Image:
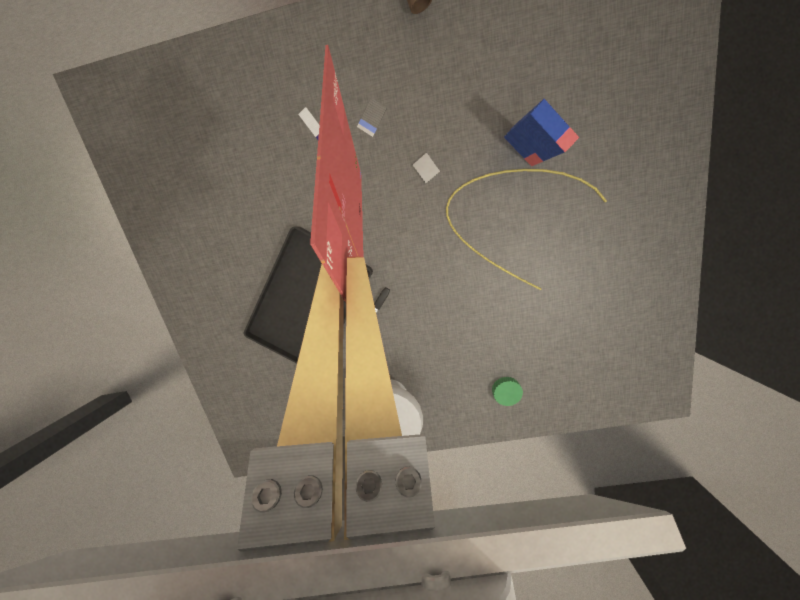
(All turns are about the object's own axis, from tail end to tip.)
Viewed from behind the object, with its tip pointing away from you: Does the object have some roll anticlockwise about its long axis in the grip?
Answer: Yes
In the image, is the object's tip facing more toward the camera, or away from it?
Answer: Away
